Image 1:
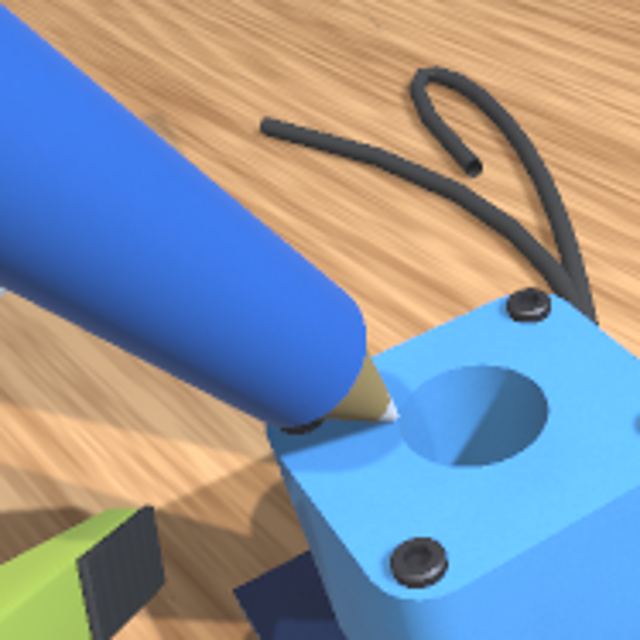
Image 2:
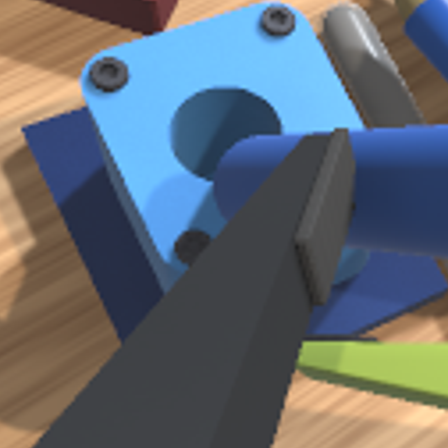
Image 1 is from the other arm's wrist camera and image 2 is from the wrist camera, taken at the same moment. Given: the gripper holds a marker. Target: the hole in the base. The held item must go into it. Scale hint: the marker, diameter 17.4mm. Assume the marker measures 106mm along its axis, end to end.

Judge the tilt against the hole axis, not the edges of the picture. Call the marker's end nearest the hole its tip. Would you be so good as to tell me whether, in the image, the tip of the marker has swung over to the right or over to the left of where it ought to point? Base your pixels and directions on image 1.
It has swung 21° over to the right.
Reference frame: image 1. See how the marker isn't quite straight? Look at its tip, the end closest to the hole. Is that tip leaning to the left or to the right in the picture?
Right
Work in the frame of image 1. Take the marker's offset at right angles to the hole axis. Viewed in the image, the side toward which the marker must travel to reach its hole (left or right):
Right
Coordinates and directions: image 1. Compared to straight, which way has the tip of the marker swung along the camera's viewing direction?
Away from the camera
